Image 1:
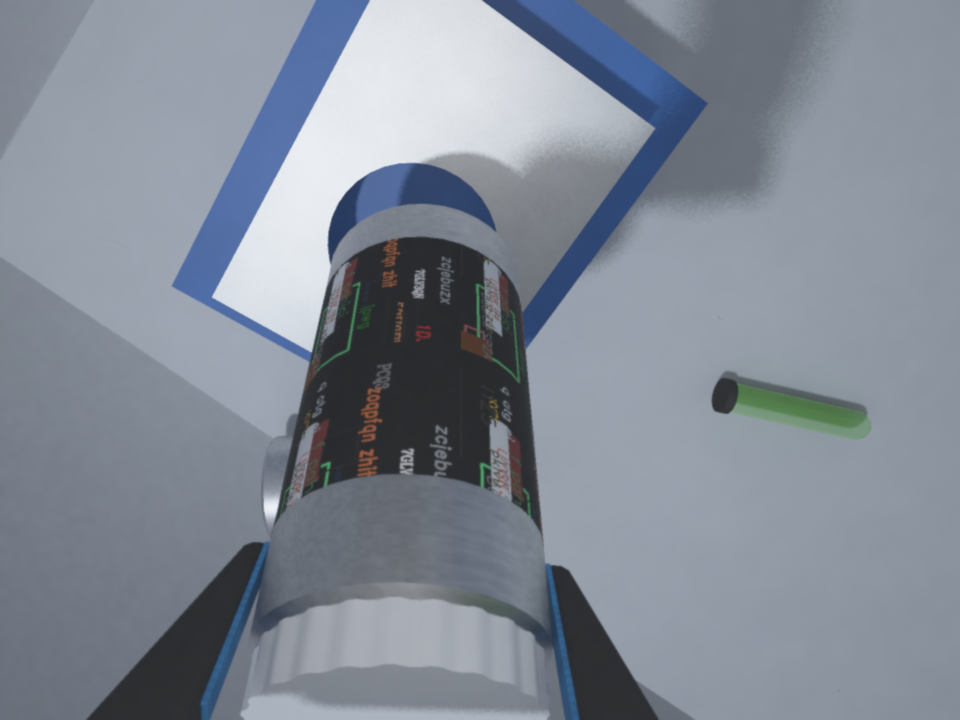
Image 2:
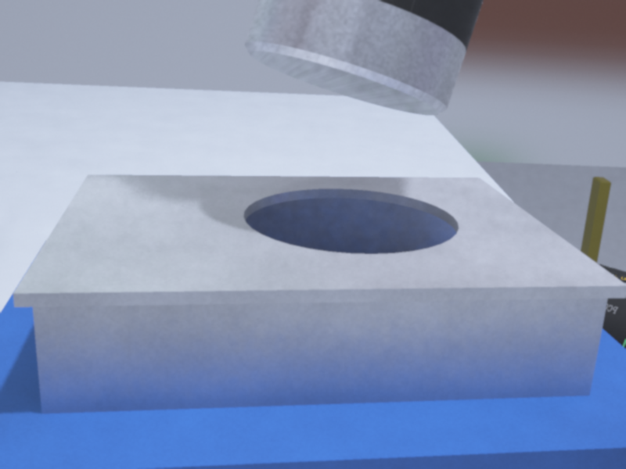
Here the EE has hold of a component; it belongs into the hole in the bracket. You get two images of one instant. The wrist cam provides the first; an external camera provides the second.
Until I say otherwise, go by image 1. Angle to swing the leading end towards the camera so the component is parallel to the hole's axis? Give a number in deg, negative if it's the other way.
-20

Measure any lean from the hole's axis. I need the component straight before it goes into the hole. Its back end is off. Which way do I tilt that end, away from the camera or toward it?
Toward the camera.

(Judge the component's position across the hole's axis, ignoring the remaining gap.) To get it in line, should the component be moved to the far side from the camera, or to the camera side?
To the far side from the camera, 1 mm.

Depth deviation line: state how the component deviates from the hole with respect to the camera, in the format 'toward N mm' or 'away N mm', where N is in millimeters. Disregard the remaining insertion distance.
toward 1 mm

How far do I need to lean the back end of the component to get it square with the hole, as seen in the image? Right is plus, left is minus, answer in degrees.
-4°

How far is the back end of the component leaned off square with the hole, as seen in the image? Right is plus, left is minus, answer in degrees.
4°
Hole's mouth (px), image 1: (413, 249)
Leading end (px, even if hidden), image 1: (425, 281)
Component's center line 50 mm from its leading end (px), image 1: (418, 388)
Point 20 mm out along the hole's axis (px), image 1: (409, 264)
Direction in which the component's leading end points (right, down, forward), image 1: [-0.01, -0.70, 0.72]
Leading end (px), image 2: (343, 84)
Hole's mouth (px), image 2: (350, 216)
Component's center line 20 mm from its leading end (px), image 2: (363, 20)
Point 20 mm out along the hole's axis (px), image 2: (354, 154)
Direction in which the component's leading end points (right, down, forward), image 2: [-0.30, 0.95, 0.09]
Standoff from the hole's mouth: 40 mm
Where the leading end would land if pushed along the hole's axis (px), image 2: (336, 211)
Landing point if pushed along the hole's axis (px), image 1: (429, 249)

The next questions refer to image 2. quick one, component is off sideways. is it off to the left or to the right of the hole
to the left

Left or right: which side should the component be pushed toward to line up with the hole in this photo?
right
